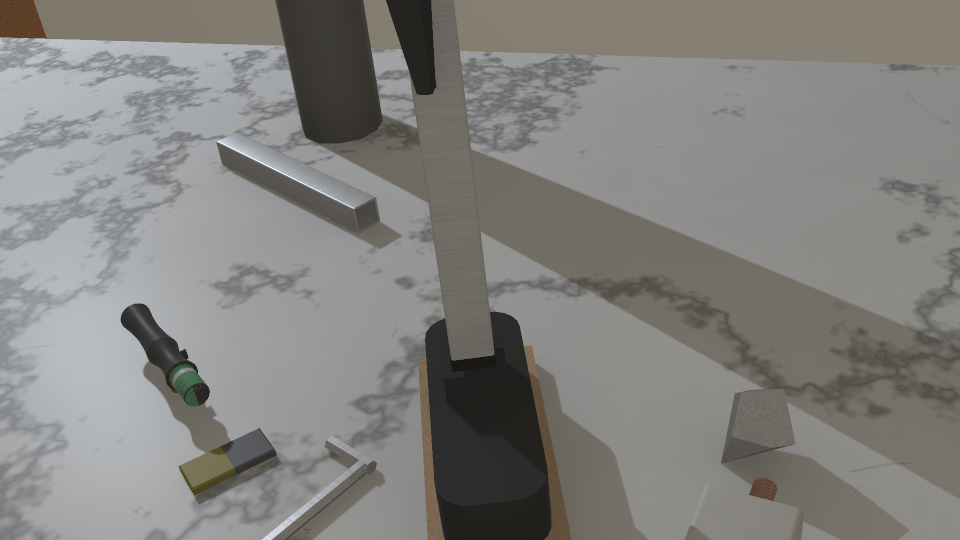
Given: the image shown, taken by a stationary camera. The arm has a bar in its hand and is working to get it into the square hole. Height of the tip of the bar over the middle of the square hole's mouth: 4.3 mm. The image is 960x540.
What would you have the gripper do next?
It's lined up and straight, so push it straight in.
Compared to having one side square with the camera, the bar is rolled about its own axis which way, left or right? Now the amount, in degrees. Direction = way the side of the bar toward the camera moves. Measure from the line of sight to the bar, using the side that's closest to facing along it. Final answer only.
0 degrees
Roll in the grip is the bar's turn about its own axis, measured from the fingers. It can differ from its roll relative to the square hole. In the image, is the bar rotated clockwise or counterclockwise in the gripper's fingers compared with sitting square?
counterclockwise
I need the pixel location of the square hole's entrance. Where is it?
(472, 354)
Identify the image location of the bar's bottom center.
(471, 344)
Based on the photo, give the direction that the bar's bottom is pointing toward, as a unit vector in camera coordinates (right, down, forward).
[0.10, 0.83, 0.56]
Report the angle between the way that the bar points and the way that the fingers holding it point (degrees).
1
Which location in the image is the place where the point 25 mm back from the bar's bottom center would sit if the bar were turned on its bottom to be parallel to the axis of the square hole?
(463, 285)
